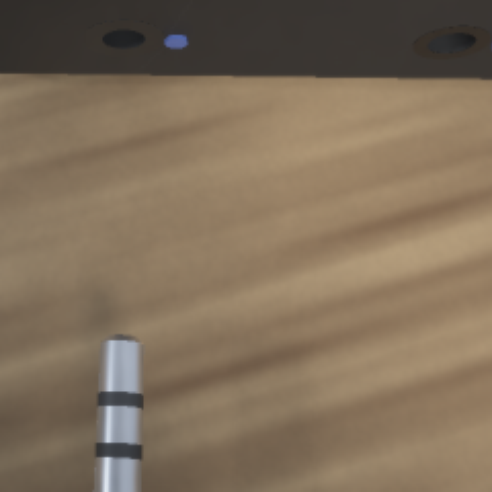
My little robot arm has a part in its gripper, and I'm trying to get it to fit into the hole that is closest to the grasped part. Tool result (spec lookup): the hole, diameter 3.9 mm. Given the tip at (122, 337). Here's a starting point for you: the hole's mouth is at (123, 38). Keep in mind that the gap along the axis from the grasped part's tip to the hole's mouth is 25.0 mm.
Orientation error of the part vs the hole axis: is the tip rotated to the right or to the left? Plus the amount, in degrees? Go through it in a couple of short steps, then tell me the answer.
Tip at (122, 337)
10 mm back along its center line: (117, 478)
If it were straight, that would be at (122, 479)
The difference has a component of 4.6 px to the left
At about 13.45 px/mm, that's 4.6 / 13.45 = 0.3 mm
Its back end leans asin(0.3 / 10) = 2° that way, so its tip points to the right
Answer: 2° right
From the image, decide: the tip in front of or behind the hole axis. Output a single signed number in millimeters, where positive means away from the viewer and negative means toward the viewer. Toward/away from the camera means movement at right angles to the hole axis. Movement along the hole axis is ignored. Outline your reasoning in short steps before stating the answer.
Tip at (122, 337), hole at (123, 38)
Gap along the axis ≈ 25.0 mm
Pushed straight in, it lands at (122, 54)
Its miss has a component of 15.1 px away from the viewer
Scale that way ≈ 4.79 px/mm
Offset = 15.1 / 4.79 = 3.2 mm
Answer: 3.2
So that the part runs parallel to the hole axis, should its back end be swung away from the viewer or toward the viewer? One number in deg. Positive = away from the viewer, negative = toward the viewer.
1
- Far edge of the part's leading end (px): (122, 339)
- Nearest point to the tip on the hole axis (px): (124, 330)
